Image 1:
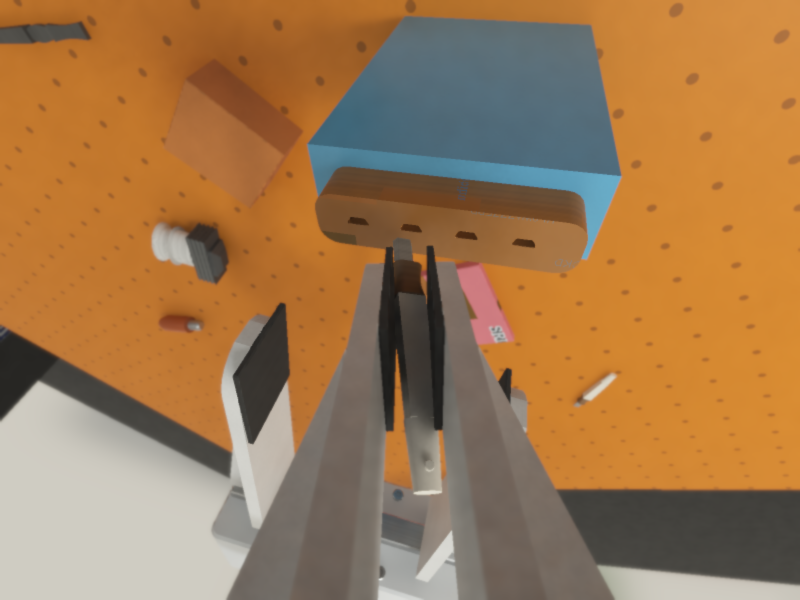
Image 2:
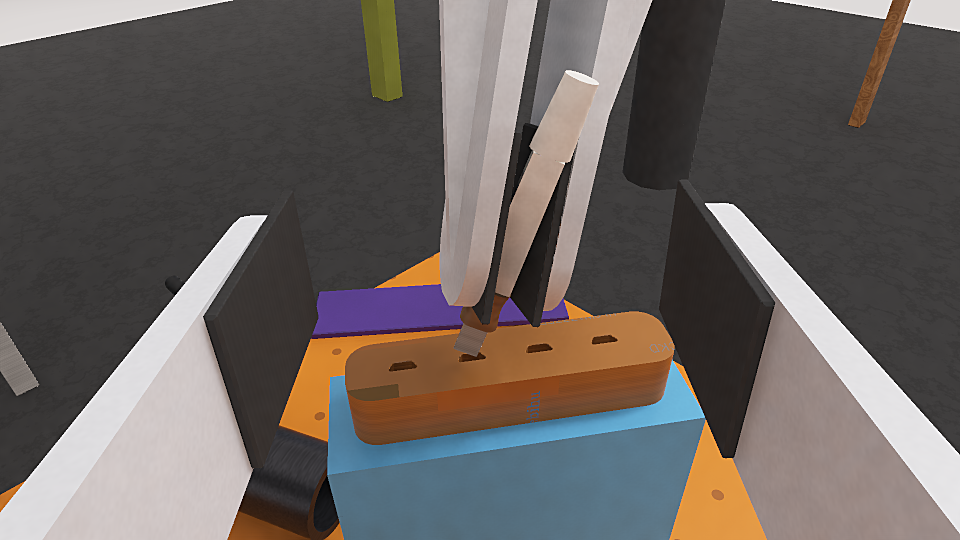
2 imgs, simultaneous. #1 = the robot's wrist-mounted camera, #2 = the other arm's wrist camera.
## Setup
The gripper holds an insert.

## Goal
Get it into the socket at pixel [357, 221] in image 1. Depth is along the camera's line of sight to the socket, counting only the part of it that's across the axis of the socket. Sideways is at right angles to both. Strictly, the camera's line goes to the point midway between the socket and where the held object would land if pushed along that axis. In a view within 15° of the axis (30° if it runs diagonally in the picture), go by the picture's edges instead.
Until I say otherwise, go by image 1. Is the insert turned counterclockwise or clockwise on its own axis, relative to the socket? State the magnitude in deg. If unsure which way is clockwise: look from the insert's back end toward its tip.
clockwise, 20°

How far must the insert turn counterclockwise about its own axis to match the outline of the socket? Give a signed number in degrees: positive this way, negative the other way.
20

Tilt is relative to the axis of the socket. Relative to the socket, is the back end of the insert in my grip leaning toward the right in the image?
Yes

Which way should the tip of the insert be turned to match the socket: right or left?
Right

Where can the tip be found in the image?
(402, 240)

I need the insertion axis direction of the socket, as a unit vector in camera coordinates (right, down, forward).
[0.22, -0.74, 0.64]

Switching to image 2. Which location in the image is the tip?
(465, 350)

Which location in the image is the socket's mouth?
(402, 365)

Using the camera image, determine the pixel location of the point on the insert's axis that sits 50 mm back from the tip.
(555, 140)

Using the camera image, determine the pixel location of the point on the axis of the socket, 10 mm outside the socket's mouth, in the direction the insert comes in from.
(398, 329)

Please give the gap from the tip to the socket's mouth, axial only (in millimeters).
3.5 mm

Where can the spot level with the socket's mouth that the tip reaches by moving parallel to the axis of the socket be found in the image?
(466, 362)

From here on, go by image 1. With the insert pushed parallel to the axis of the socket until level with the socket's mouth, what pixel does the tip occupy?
(405, 232)

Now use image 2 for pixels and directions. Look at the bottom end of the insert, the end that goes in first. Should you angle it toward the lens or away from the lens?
toward

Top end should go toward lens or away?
away
